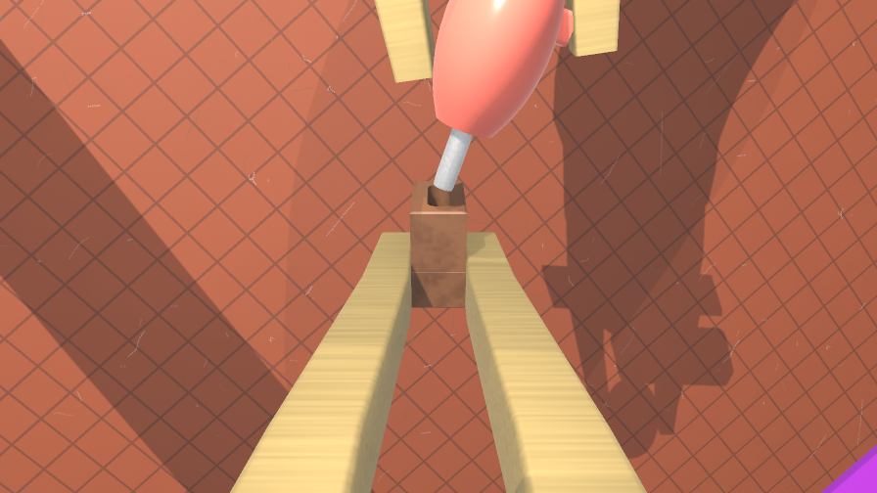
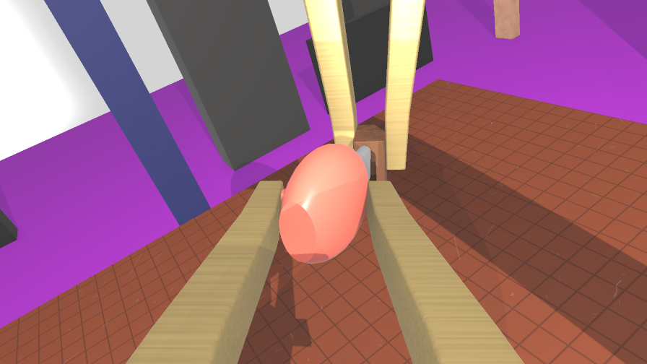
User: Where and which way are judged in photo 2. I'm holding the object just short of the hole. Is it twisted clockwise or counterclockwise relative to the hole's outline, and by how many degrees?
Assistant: Clockwise, 4 degrees.
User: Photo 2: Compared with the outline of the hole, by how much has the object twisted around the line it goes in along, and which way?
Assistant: Clockwise, 4°.
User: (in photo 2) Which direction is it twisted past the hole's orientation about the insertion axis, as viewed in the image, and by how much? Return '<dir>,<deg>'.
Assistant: clockwise,4
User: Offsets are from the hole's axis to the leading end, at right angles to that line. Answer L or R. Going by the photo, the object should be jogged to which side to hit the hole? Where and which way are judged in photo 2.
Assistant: R
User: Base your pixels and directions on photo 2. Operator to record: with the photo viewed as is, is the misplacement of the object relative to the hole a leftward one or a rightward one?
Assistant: Leftward
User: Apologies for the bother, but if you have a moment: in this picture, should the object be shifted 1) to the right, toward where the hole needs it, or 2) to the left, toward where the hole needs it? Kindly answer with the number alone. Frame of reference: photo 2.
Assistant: 1
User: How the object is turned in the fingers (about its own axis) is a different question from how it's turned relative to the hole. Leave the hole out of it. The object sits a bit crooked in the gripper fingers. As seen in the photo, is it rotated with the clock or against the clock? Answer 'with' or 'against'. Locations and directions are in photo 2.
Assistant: against
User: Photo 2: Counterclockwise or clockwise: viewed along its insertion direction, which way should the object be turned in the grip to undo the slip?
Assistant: It should be turned clockwise in the grip.
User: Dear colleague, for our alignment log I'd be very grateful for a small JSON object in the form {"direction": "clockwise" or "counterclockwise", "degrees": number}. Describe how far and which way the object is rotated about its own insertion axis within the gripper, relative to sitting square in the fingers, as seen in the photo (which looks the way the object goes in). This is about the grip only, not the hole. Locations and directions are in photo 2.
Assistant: {"direction": "counterclockwise", "degrees": 3}
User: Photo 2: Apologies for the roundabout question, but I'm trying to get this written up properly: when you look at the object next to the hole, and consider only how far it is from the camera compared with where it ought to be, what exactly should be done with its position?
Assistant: Move it farther from the camera
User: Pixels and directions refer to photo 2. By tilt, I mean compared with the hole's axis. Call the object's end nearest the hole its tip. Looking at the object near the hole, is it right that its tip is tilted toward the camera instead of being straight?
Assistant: Yes
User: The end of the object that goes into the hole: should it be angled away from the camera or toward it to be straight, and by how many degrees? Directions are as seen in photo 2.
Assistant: Away from the camera, 7°
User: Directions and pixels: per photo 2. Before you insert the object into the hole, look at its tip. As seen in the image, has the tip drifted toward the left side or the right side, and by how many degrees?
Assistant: The right side, 18 degrees
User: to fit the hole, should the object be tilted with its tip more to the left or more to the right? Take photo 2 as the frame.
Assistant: left
